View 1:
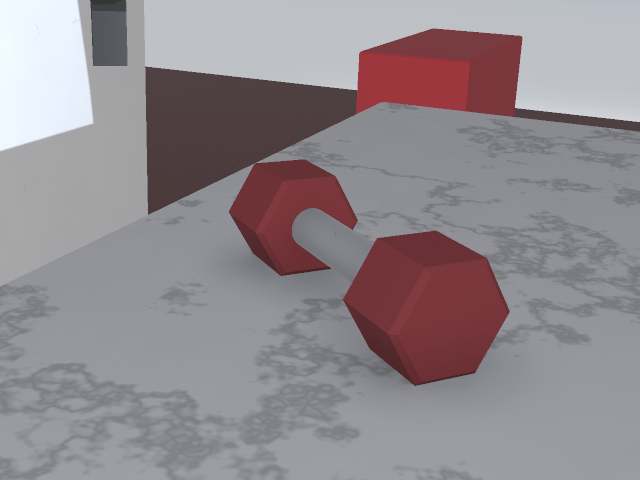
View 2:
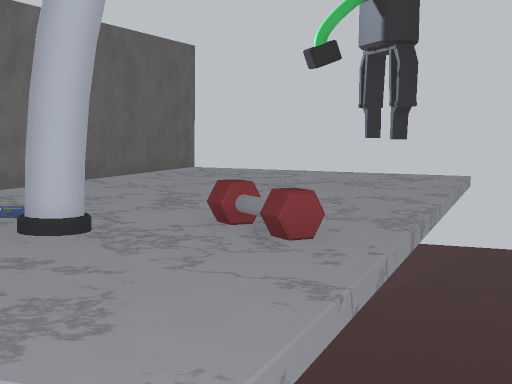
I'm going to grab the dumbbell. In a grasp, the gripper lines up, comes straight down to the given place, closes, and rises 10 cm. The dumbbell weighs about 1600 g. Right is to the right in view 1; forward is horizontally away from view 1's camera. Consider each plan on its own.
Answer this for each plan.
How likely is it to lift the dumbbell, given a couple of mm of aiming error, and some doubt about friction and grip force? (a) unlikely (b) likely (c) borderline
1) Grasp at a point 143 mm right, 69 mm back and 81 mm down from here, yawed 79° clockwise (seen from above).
a
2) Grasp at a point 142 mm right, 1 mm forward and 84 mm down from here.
a
